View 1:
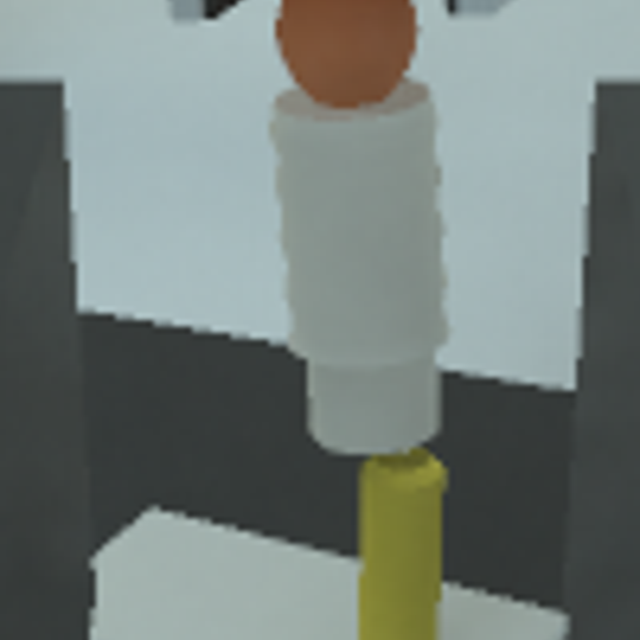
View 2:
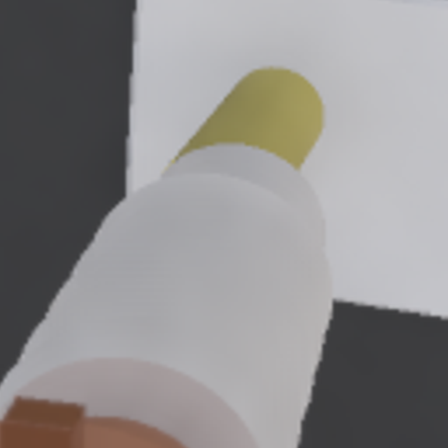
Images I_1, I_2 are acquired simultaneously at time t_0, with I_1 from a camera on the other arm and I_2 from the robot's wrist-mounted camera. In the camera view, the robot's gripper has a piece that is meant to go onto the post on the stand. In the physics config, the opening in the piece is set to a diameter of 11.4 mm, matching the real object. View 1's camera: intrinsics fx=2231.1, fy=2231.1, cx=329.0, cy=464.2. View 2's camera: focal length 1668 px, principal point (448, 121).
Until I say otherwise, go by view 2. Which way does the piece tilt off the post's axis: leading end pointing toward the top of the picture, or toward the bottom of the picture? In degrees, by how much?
0 deg
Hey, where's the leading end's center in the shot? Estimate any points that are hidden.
(235, 228)
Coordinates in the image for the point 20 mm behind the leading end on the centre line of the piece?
(193, 326)
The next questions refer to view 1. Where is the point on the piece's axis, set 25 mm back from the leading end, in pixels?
(362, 244)
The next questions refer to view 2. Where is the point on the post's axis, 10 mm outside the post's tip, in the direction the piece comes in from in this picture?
(174, 254)
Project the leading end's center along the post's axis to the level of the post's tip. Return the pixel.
(244, 214)
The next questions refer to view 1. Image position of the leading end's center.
(376, 429)
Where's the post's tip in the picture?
(402, 457)
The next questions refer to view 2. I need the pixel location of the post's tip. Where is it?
(205, 211)
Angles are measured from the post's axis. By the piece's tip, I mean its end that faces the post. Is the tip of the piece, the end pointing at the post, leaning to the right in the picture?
No
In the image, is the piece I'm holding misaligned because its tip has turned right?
No
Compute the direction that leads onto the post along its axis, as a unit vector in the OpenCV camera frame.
[0.13, -0.32, 0.94]
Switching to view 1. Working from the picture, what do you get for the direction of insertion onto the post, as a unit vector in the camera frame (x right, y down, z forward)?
[0.00, 0.89, 0.46]
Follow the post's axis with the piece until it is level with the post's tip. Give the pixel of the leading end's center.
(375, 452)
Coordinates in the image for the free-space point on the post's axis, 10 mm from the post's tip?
(403, 386)
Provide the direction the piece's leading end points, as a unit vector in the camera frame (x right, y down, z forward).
[0.08, 0.90, 0.43]
